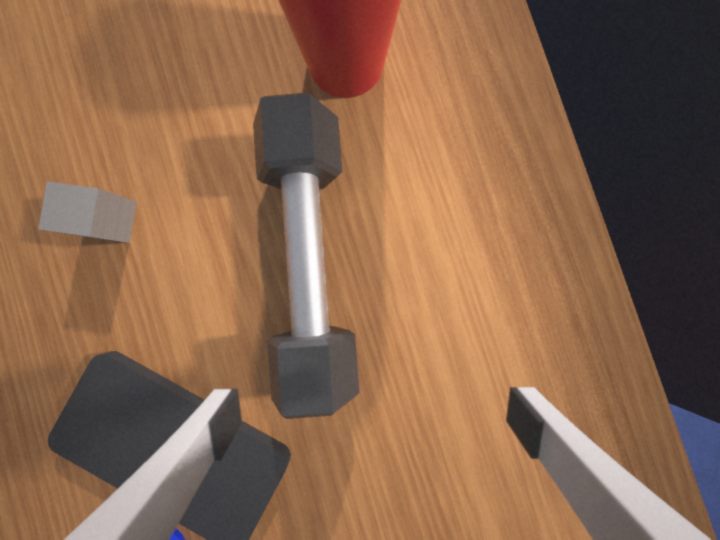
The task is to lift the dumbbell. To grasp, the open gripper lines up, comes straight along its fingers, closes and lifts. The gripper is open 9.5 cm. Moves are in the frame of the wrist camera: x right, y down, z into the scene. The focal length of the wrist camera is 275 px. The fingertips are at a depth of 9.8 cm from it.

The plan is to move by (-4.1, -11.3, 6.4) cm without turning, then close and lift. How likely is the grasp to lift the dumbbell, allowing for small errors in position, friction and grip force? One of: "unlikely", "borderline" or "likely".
unlikely

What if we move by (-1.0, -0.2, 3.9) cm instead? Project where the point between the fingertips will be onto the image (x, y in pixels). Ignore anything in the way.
(348, 362)

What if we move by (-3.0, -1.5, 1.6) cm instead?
(298, 349)

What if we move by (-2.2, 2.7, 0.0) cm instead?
(311, 479)

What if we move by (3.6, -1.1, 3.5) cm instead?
(443, 346)
